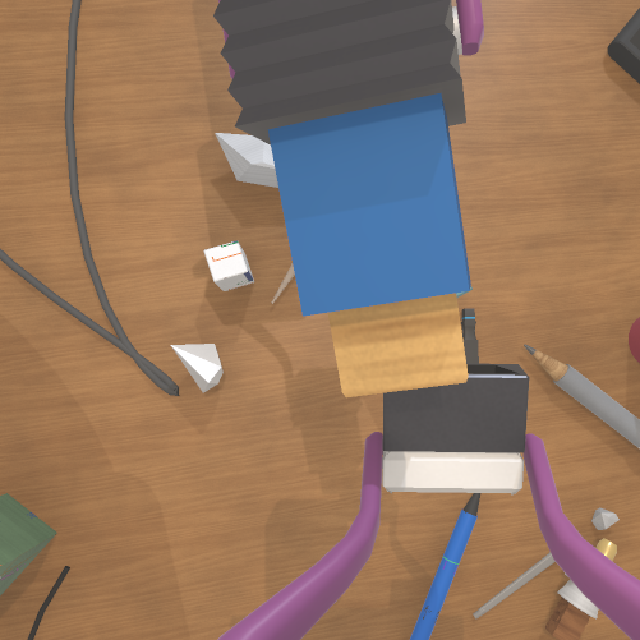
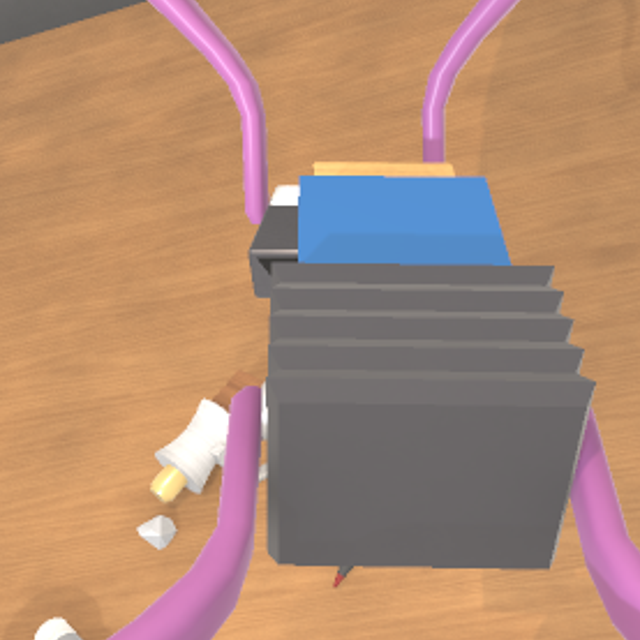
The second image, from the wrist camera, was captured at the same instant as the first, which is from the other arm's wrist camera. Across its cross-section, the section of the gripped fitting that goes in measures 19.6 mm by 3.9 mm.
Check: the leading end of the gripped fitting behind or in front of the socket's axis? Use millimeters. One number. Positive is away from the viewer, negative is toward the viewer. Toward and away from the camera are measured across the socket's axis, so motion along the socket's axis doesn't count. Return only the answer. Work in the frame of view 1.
-18.8
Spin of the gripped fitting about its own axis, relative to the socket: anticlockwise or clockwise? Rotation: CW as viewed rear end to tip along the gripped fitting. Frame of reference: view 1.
clockwise
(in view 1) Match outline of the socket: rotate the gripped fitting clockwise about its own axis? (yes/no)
no
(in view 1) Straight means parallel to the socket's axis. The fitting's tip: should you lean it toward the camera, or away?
away
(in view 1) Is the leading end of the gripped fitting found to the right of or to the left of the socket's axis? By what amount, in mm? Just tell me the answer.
left, 8.1 mm
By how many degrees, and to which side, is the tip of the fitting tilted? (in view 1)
10.1° to the right
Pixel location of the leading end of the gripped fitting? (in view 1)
[406, 387]
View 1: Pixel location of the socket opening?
[454, 368]
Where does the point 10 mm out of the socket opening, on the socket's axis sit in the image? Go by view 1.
[456, 316]
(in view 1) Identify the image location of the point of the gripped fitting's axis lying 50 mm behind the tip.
[351, 50]
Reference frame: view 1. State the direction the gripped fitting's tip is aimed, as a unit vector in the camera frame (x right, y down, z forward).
[0.16, 0.98, 0.14]
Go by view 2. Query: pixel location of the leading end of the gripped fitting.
[381, 173]
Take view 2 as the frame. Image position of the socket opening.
[332, 275]
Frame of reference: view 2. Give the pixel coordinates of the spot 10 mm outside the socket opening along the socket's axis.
[322, 311]
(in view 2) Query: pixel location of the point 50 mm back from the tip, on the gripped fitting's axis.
[412, 417]
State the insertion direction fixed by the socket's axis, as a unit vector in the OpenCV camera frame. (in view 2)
[0.20, -0.51, 0.84]
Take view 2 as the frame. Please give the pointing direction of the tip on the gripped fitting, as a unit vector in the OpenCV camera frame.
[0.02, -0.56, 0.83]
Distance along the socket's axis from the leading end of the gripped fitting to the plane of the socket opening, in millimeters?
1.7 mm
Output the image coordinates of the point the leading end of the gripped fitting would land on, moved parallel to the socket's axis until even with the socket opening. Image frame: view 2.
[382, 168]
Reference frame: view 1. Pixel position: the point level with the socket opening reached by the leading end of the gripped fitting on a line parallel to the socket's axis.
[406, 397]
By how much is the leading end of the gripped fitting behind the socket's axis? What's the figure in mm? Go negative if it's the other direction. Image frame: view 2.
-20.3
